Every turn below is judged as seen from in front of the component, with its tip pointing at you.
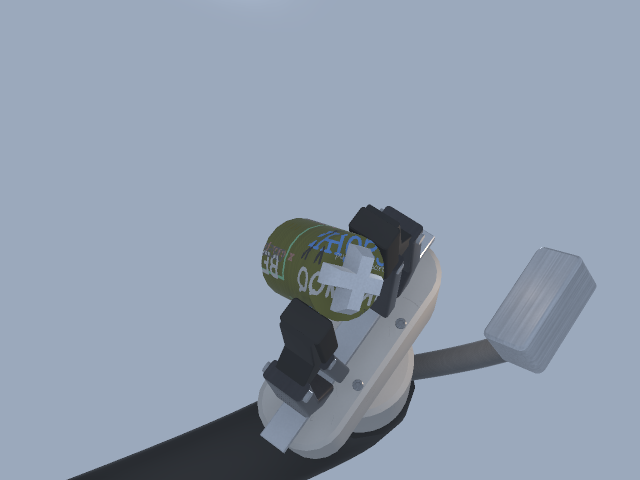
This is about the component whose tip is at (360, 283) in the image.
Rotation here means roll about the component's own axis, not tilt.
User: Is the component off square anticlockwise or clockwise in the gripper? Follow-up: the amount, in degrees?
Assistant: anticlockwise, 26 deg
